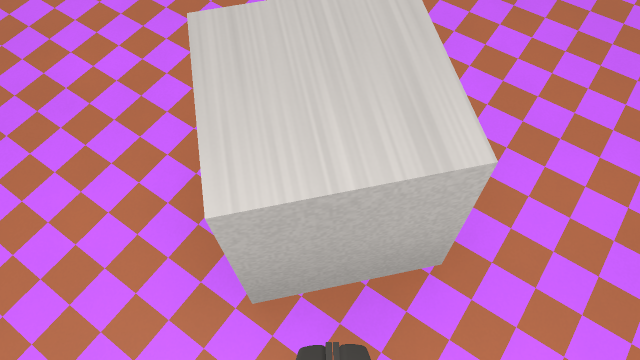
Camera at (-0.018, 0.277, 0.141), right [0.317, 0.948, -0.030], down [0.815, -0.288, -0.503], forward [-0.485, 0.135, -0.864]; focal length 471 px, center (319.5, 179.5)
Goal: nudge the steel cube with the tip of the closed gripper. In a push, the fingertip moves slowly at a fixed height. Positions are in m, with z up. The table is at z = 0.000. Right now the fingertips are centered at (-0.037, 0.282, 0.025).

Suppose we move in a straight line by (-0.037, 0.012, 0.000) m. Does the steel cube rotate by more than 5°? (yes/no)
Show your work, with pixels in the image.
The push goes from (332, 358) to (329, 209).
In the image, it goes mostly up.
The center of mass is at (326, 151). Projected to the push's height, it's at (326, 160).
The push's line passes through the center of mass.
Pushing up, through the center of mass, slides it with almost no turn.
Answer: no

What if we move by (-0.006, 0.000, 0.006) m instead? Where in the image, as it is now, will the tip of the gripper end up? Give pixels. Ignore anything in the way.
(324, 329)
